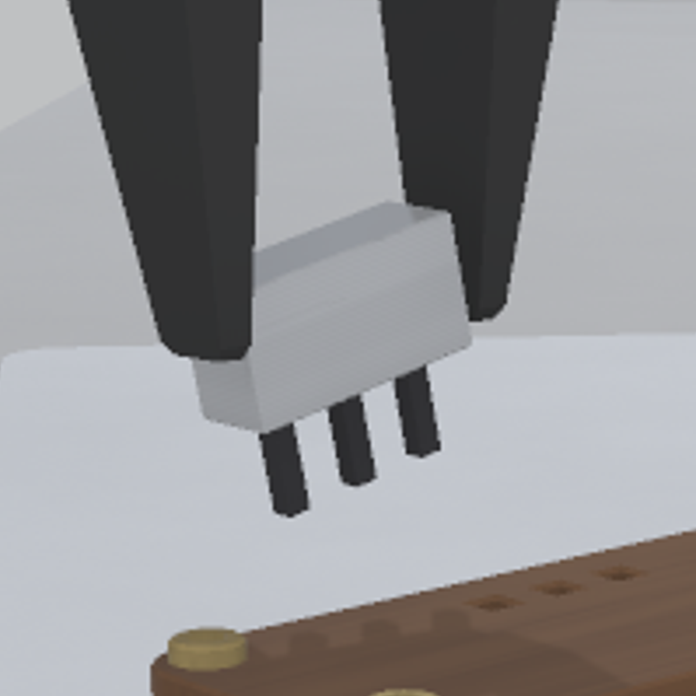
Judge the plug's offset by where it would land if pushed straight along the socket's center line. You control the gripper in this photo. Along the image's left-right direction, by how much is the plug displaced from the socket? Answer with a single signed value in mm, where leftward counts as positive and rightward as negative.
+18.6 mm

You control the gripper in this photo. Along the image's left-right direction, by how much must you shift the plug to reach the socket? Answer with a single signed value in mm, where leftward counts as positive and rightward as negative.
-18.6 mm

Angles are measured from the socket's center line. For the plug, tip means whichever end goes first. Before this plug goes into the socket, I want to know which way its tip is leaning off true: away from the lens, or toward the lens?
Away from the lens

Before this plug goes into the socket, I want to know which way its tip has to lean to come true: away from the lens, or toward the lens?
Toward the lens

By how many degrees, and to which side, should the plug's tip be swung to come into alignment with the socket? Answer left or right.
9 degrees, left

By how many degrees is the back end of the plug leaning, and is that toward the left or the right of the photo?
9°, toward the left.

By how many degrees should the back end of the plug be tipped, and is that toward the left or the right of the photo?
9°, toward the right.
